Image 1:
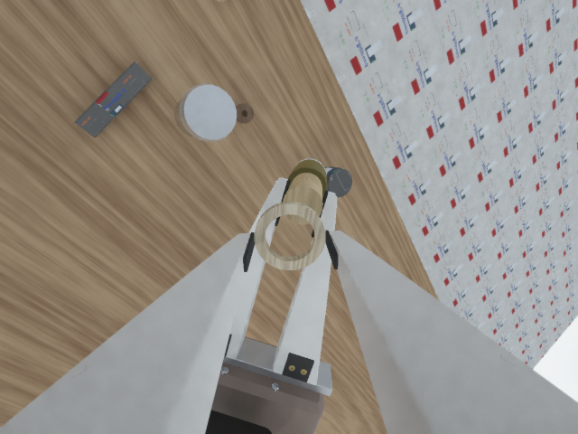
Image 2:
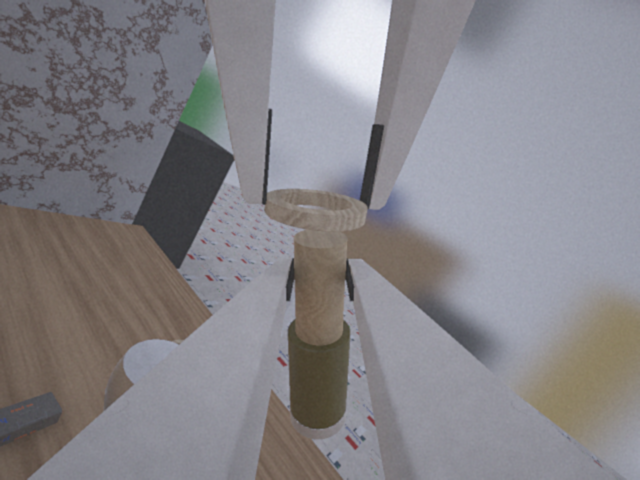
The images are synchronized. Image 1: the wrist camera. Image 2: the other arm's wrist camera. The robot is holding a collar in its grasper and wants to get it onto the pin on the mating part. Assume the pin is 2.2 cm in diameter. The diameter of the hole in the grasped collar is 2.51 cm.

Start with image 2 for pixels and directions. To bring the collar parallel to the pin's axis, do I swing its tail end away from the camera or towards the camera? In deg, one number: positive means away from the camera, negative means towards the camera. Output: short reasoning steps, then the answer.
Leading end at (314, 214)
10 mm back along its center line: (318, 186)
If it were straight, that would be at (315, 186)
The difference has a component of 0.2 px away from the camera
At about 0.63 px/mm, that's 0.2 / 0.63 = 0.3 mm
Its tail end leans asin(0.3 / 10) = 2° that way, so its leading end points towards the camera
Answer: -2
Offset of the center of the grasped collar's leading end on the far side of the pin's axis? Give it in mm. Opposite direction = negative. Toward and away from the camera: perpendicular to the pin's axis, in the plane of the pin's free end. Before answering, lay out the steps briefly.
Image 2: leading end at (314, 214), pin at (320, 237)
Image 1: leading end at (289, 234), pin at (302, 205)
Let g be the gap along the axis, d the offset away from image 2's camera, and s the offset to the right in image 2
s ≈ -2.2 mm
In image 2 it looks 8.0 mm out along the axis: 0.93 g + 0.37 d = 8.0
In image 1 it looks 15.9 mm out along the axis: 0.27 g - 0.96 d + 0.06 s = 15.9
Solving: g = 13.7 mm, d = -12.8 mm
Answer: -12.8
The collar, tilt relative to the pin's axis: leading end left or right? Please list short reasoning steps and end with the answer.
Leading end at (314, 214)
10 mm back along its center line: (318, 186)
If it were straight, that would be at (315, 186)
The difference has a component of 3.2 px right
At about 2.92 px/mm, that's 3.2 / 2.92 = 1.1 mm
Its tail end leans asin(1.1 / 10) = 6° that way, so its leading end points left
Answer: left
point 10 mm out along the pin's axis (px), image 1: (301, 211)
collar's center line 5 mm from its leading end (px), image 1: (289, 238)
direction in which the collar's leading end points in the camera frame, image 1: [-0.01, -0.31, 0.95]
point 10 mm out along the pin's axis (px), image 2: (320, 214)
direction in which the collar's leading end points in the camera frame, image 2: [-0.12, 0.93, 0.35]
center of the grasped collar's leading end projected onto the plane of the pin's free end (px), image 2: (314, 250)
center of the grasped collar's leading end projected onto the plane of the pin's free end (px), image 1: (292, 225)
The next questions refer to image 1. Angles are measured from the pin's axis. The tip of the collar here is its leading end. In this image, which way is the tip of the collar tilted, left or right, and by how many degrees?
Left, 6 degrees
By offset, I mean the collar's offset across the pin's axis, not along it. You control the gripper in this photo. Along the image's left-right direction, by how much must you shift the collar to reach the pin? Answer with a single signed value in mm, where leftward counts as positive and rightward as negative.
-2.6 mm
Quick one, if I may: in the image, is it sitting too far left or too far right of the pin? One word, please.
left
